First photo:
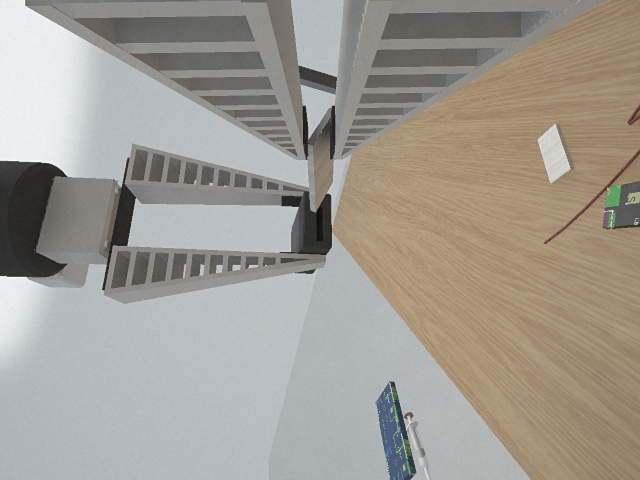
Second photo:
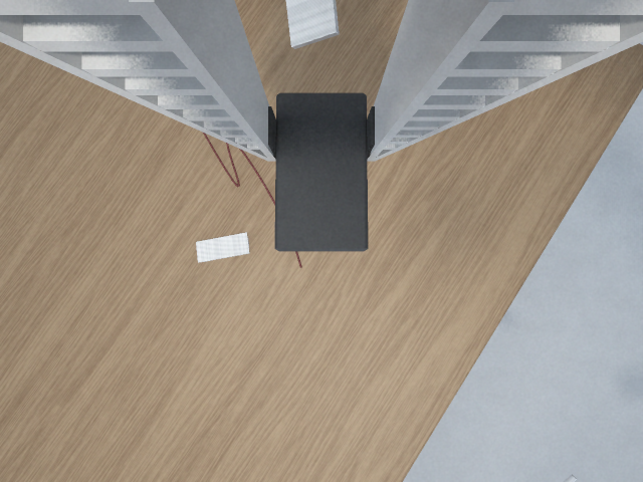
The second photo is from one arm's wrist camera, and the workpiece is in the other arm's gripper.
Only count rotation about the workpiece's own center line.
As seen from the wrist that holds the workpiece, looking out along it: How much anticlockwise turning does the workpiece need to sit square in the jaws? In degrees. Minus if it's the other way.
27
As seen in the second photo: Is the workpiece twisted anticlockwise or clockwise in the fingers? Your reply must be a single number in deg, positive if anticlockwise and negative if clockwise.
27
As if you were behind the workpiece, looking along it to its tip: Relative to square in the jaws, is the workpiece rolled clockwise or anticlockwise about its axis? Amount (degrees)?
clockwise, 27°
